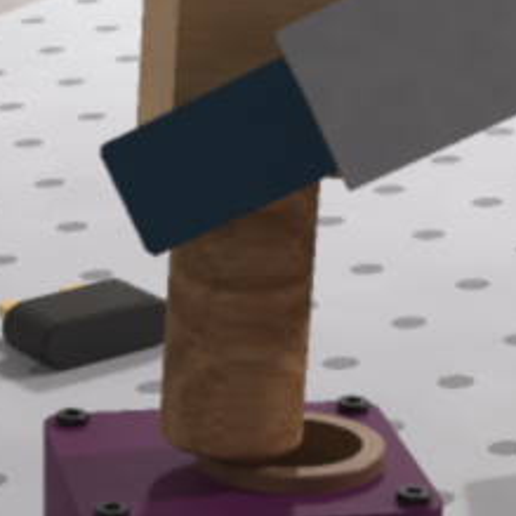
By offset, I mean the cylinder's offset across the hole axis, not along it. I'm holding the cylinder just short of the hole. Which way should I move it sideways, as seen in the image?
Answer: Right.

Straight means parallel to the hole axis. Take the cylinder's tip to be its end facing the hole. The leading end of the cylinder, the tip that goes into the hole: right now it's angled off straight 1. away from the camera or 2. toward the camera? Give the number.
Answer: 2

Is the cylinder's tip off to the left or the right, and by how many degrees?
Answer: The left, 3°

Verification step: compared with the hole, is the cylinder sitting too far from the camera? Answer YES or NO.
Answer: NO

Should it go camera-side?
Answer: No.
